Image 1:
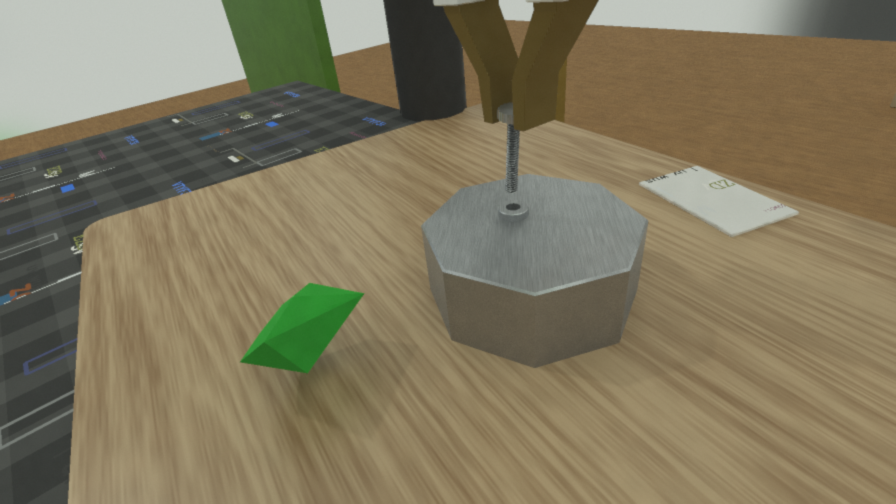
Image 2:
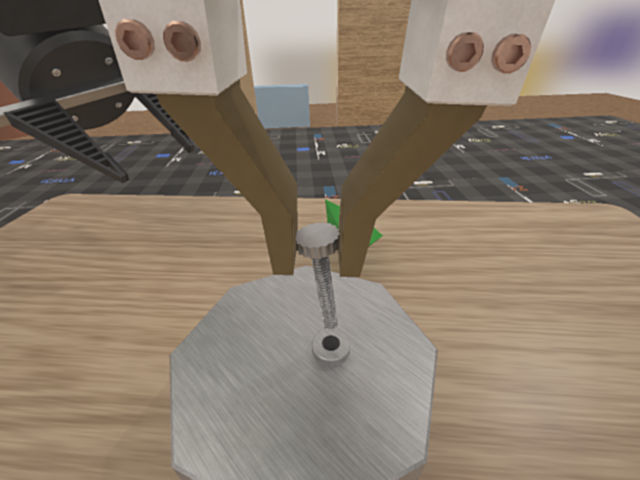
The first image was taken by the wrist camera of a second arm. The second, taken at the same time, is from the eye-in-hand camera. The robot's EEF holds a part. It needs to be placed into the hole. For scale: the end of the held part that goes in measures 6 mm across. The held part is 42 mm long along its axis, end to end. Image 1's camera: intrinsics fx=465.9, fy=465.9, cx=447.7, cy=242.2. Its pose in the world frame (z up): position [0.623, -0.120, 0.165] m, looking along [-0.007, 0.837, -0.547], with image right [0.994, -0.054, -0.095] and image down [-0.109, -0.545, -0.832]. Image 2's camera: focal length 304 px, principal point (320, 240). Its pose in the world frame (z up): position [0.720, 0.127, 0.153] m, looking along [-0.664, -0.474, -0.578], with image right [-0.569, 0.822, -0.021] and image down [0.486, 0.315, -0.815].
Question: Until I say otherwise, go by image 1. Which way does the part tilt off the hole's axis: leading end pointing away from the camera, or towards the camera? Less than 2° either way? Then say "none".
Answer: Away
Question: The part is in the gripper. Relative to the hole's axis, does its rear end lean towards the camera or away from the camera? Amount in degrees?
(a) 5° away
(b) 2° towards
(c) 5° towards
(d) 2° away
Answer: c
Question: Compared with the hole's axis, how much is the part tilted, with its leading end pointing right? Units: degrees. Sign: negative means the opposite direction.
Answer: -3
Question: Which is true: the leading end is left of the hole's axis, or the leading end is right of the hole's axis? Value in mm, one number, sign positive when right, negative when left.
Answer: -0.8
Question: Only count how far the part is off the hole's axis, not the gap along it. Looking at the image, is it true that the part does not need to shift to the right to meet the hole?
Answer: No
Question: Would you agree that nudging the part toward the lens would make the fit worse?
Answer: Yes
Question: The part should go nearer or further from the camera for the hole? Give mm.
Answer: Further, 1.0 mm.
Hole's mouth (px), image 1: (513, 206)
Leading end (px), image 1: (511, 190)
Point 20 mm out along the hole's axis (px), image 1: (512, 170)
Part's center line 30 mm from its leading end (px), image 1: (513, 134)
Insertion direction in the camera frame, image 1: [0.10, 0.83, 0.55]
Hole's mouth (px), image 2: (330, 342)
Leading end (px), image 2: (330, 325)
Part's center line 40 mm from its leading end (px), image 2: (317, 240)
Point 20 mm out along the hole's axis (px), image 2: (330, 309)
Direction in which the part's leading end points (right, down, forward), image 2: [0.12, 0.82, 0.55]
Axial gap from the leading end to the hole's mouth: 9.6 mm
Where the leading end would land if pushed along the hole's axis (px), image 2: (330, 340)
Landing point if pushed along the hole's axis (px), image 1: (511, 207)
